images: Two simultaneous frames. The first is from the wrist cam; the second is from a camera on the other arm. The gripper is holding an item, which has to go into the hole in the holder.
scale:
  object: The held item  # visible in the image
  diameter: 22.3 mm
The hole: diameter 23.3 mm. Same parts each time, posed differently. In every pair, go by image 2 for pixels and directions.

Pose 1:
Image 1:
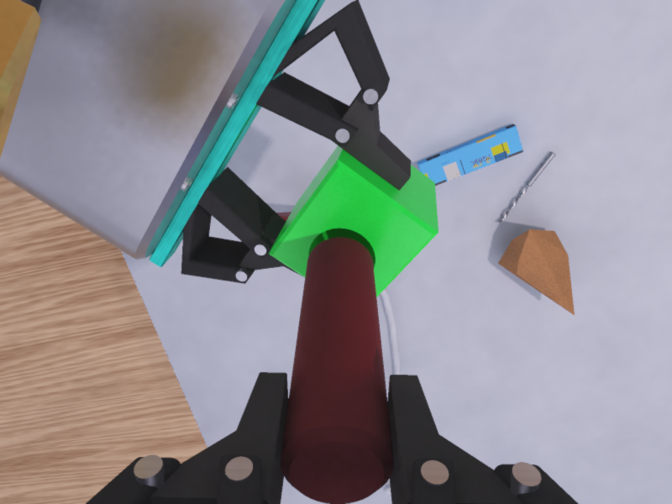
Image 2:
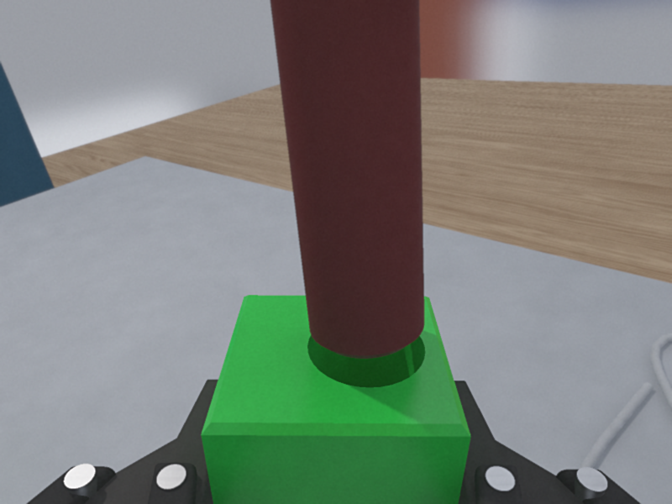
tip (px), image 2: (367, 331)

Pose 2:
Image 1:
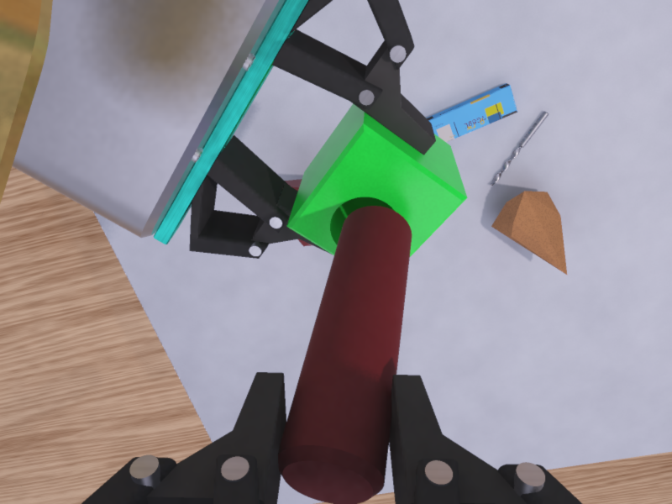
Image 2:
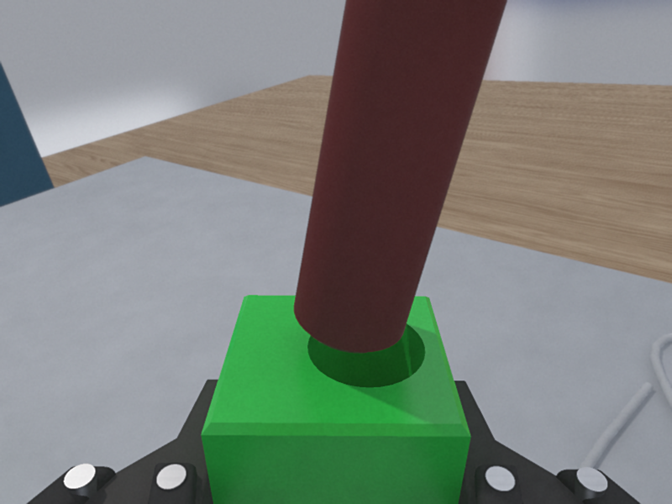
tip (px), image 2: (347, 322)

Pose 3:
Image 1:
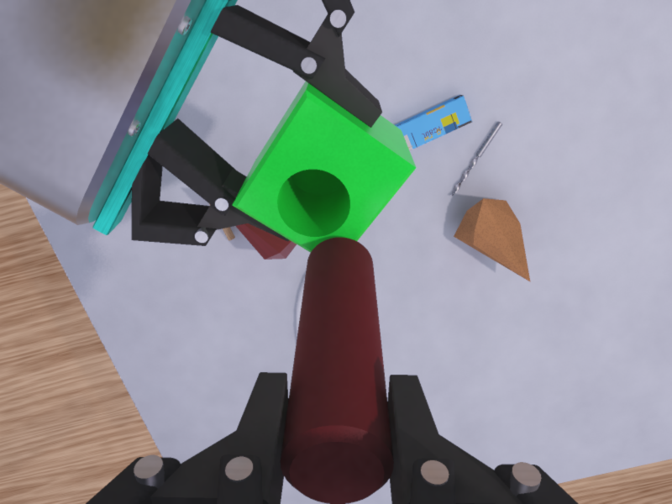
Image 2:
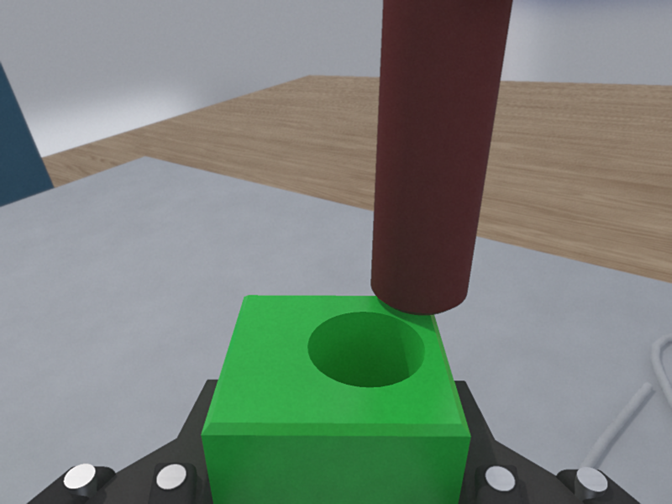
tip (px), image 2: (417, 292)
